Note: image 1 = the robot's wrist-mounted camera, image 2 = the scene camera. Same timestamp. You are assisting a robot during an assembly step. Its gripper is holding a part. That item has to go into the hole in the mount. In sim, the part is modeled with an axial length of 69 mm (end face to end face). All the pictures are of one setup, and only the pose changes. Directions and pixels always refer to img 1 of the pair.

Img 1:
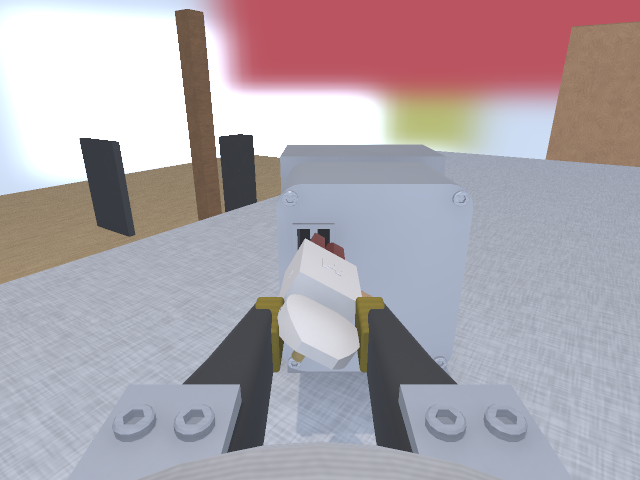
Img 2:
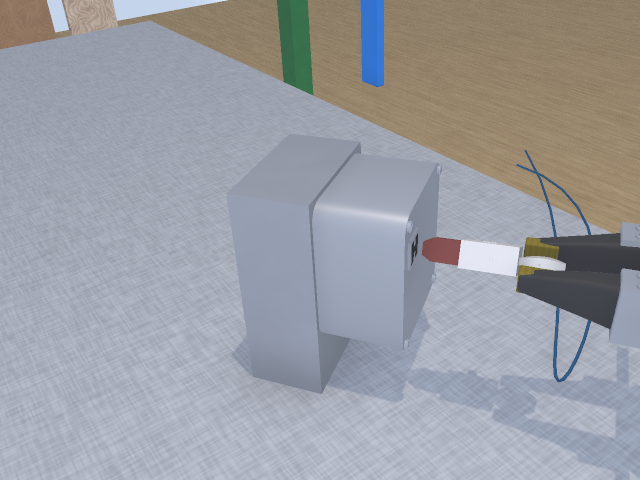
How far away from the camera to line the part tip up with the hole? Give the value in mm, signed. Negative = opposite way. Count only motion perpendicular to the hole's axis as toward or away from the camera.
-0.3

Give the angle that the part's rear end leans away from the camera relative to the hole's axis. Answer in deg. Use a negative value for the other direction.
-2
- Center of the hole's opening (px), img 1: (313, 244)
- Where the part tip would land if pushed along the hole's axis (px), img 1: (321, 244)

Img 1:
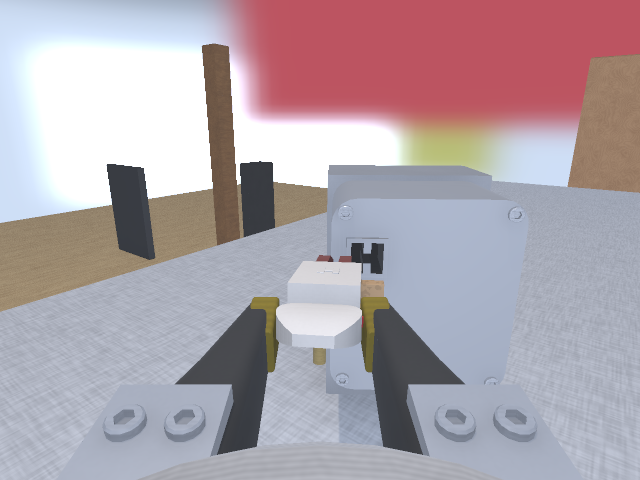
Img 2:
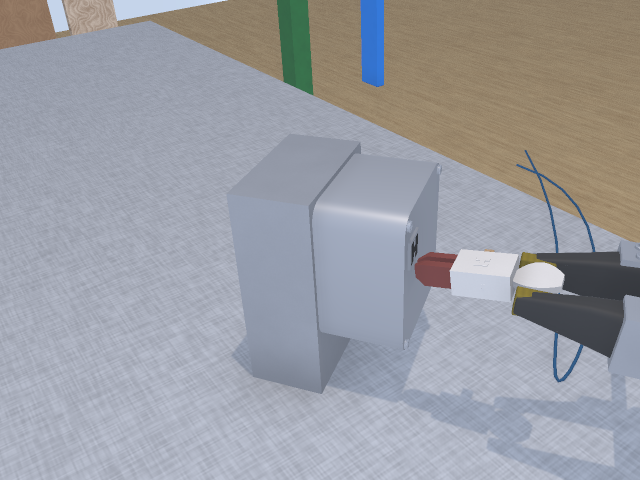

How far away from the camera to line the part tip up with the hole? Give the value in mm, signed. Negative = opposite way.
-1.1

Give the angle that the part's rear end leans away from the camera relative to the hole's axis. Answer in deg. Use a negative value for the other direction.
-8
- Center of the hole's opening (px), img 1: (367, 258)
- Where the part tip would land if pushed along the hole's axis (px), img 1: (336, 264)

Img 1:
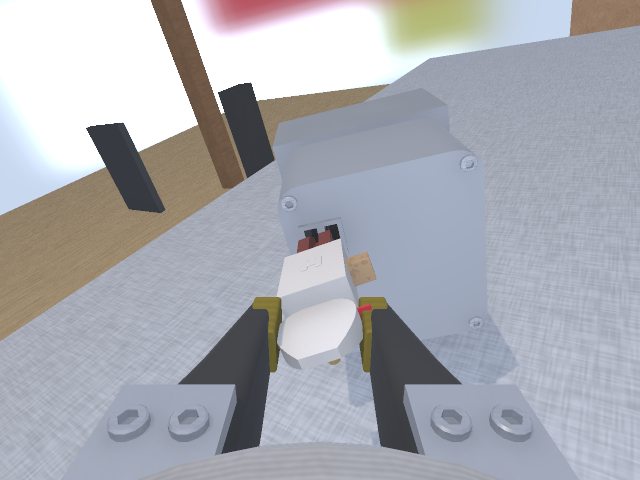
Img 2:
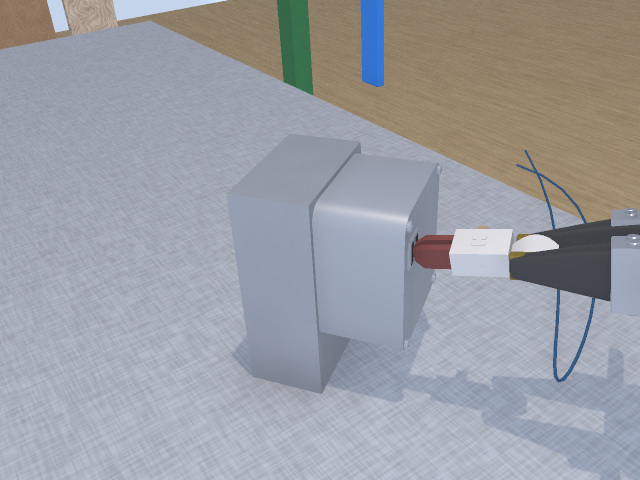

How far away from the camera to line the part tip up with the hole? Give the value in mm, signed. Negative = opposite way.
-0.6

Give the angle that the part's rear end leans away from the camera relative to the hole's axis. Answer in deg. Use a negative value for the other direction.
-9
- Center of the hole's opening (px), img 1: (324, 241)
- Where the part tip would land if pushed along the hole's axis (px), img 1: (319, 243)

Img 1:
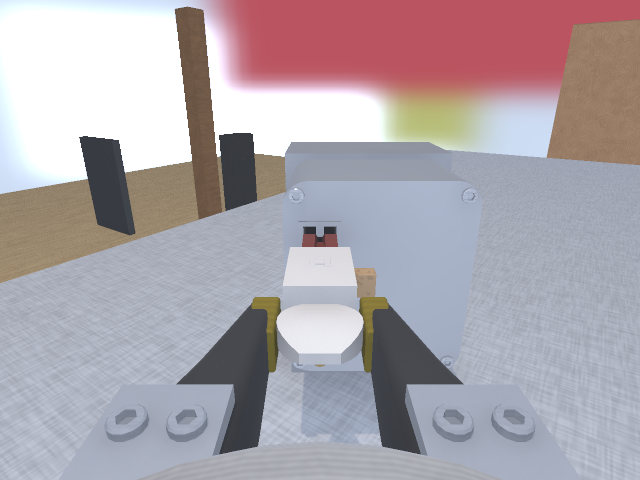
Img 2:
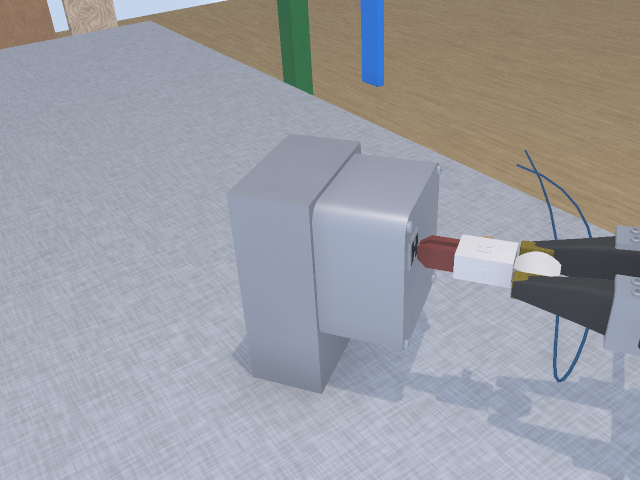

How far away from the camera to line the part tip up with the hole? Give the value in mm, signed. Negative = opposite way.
0.0

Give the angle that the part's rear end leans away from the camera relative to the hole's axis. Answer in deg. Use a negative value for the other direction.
0
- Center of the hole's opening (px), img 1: (319, 242)
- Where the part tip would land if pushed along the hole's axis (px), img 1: (319, 242)

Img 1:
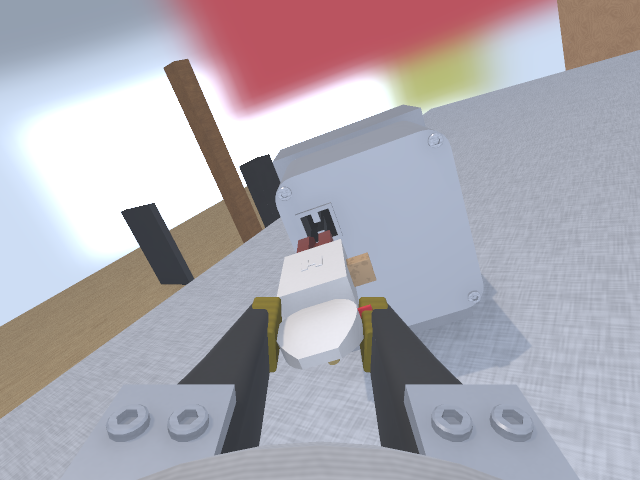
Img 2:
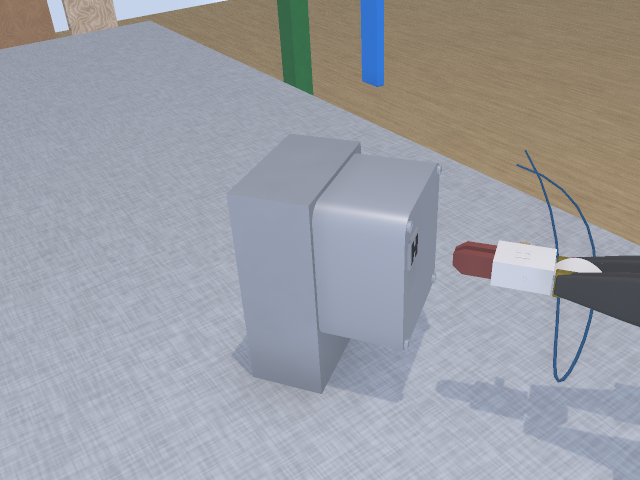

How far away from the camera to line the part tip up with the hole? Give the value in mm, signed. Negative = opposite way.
-0.3

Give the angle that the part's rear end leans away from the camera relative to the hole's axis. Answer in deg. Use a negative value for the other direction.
0
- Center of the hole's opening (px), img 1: (319, 226)
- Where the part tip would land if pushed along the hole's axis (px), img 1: (319, 227)

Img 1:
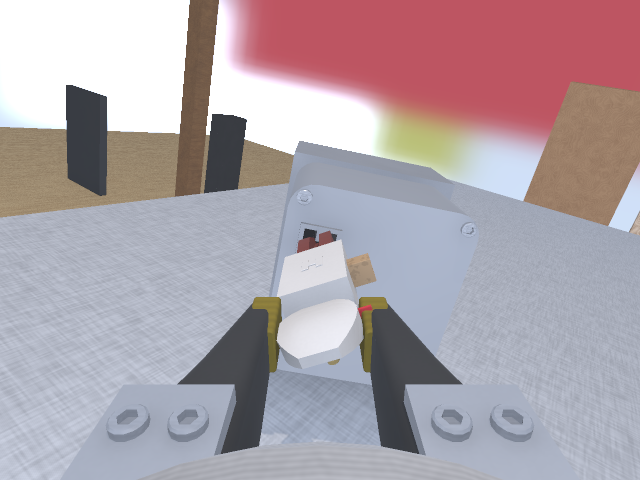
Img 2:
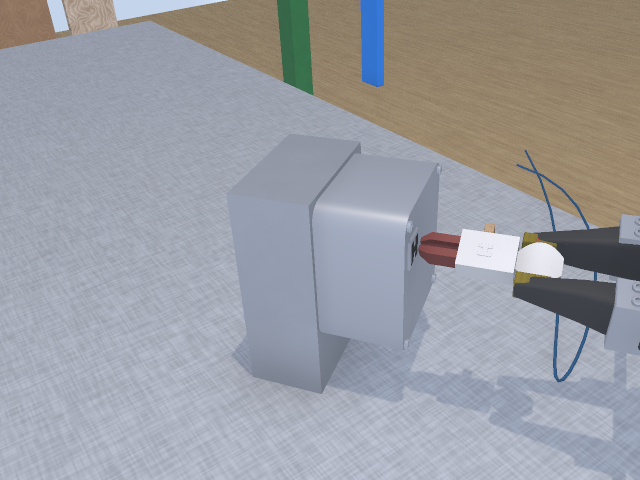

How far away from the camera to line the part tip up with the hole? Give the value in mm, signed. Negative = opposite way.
1.8

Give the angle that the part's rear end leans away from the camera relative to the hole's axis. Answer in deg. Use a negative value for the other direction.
0
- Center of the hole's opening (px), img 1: (317, 246)
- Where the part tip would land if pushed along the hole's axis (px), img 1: (319, 242)
